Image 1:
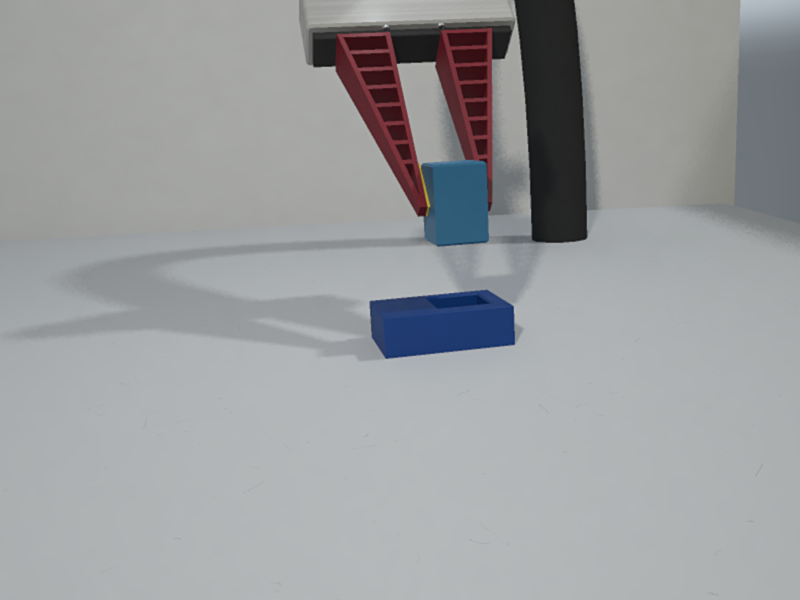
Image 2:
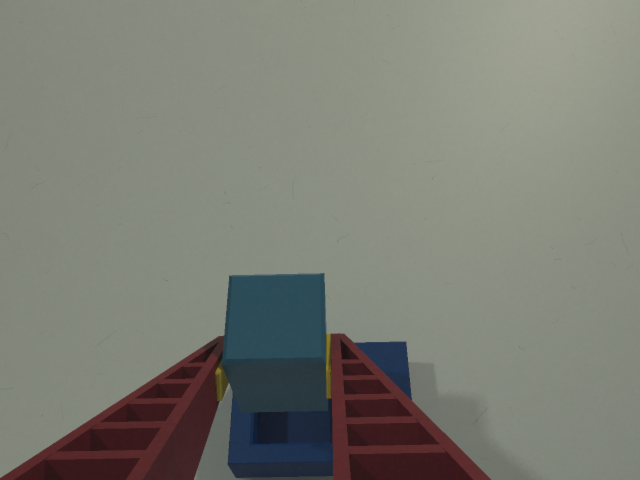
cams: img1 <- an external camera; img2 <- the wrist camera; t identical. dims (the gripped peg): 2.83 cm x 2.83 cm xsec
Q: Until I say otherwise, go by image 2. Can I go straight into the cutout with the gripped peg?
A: Yes. It's lined up and straight, so guide it straight in.
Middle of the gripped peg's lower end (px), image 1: [456, 241]
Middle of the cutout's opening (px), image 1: [458, 300]
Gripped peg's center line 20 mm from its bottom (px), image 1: [454, 204]
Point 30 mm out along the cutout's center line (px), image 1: [456, 246]
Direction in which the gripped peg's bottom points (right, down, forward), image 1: [0.06, 0.97, 0.22]
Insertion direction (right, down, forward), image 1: [0.06, 0.98, 0.21]
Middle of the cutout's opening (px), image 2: [291, 404]
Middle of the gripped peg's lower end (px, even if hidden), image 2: [285, 371]
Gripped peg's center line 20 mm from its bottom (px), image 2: [281, 347]
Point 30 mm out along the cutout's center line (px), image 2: [286, 375]
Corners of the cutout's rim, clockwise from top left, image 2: [256, 369], [328, 367], [330, 441], [252, 443]
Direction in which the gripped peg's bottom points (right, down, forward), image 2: [0.03, 0.56, 0.83]
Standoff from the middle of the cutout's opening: 32.4 mm
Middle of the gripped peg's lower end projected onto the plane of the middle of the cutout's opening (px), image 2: [291, 403]
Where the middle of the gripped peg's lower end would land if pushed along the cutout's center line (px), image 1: [458, 300]
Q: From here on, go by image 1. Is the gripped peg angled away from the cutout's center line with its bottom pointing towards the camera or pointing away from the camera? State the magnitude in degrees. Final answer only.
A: 0.2 deg away
